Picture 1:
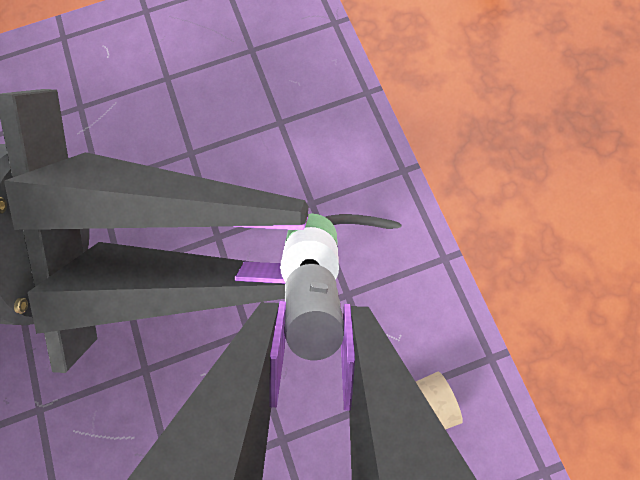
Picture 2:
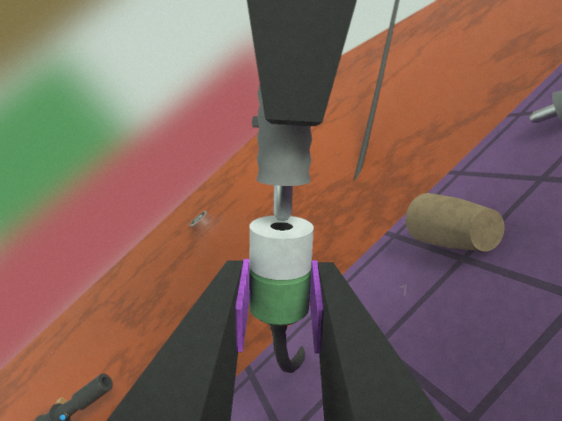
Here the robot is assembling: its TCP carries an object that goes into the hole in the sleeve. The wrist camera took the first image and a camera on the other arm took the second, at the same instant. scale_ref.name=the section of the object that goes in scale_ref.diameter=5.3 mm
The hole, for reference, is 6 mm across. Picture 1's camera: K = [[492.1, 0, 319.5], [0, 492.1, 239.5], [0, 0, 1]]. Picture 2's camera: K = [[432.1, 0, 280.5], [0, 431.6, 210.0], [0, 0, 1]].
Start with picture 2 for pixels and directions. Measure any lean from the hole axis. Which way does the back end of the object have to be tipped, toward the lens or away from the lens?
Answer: Toward the lens
